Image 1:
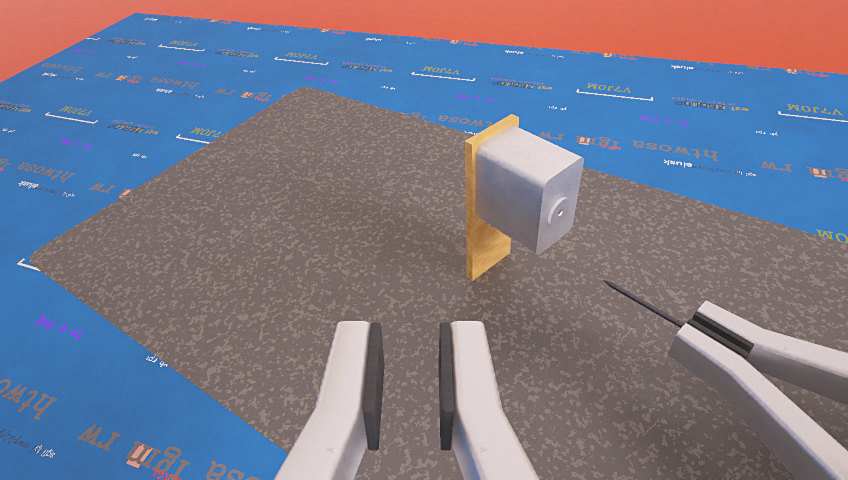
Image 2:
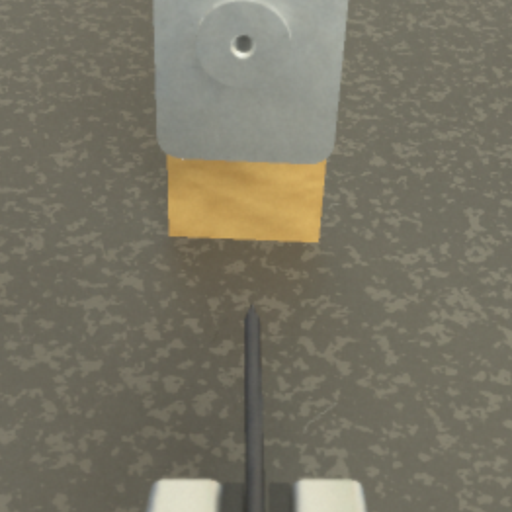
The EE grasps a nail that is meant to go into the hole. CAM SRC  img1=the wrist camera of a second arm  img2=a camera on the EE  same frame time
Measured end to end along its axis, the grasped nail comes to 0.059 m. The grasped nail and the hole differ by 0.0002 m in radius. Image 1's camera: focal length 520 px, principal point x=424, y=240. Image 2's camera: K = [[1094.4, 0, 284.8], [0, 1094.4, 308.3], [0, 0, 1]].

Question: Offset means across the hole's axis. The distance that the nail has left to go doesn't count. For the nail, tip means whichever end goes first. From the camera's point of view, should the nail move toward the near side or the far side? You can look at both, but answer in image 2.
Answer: Toward the near side.
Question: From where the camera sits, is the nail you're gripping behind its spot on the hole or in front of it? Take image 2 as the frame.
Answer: Behind
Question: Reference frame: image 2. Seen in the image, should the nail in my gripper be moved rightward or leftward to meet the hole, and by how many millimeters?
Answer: Leftward, 3 mm
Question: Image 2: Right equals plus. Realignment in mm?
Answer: -3 mm
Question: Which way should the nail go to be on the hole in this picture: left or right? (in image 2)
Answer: left
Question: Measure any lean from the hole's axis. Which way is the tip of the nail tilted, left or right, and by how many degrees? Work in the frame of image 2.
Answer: Left, 2 degrees
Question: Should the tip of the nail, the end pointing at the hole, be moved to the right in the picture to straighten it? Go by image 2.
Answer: Yes
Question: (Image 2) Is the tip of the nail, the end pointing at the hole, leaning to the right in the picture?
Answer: No
